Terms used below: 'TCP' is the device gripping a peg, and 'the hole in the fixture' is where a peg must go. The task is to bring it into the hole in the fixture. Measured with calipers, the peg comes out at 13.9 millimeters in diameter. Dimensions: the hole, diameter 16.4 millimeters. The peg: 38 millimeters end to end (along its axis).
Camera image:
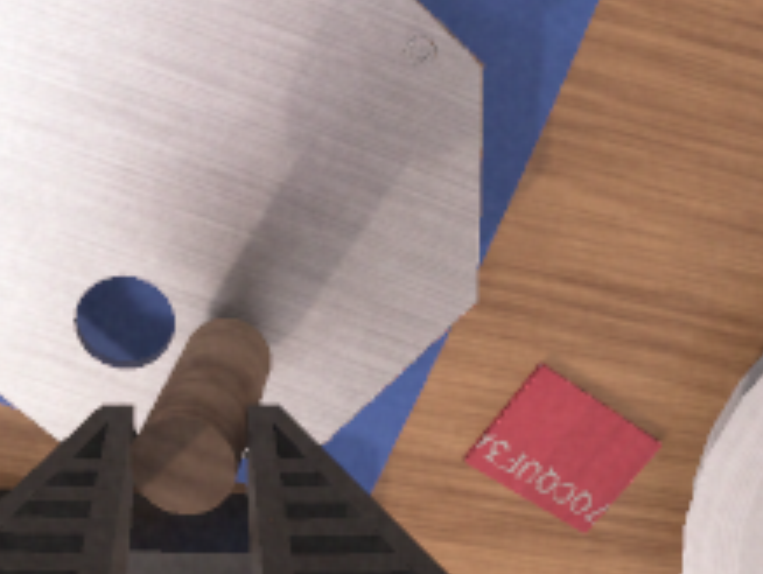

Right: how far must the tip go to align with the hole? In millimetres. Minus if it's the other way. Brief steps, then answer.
Tip at [227, 359], hole at [124, 323]
Gap along the axis ≈ 5.8 mm
Pushed straight in, it lands at [228, 344]
Its miss has a component of 105.6 px right
Scale that way ≈ 6.2 px/mm
Offset = 105.6 / 6.2 = 17.0 mm
Answer: -17.0

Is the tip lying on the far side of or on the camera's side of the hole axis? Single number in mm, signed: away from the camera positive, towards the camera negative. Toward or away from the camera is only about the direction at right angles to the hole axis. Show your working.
Tip at [227, 359], hole at [124, 323]
Gap along the axis ≈ 5.8 mm
Pushed straight in, it lands at [228, 344]
Its miss has a component of 7.0 px away from the camera
Scale that way ≈ 5.66 px/mm
Offset = 7.0 / 5.66 = 1.2 mm
Answer: +1.2

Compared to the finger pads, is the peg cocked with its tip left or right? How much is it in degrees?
10° right

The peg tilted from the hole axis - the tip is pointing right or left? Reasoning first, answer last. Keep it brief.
Tip at [227, 359]
30 mm back along its center line: [193, 440]
If it were straight, that would be at [224, 455]
The difference has a component of 32.9 px left
At about 7.51 px/mm, that's 32.9 / 7.51 = 4.4 mm
Its back end leans asin(4.4 / 30) = 8° that way, so its tip points right
Answer: Right
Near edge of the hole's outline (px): [130, 276]
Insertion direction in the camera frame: [0.03, -0.40, 0.92]
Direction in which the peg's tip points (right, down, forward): [0.17, -0.33, 0.93]
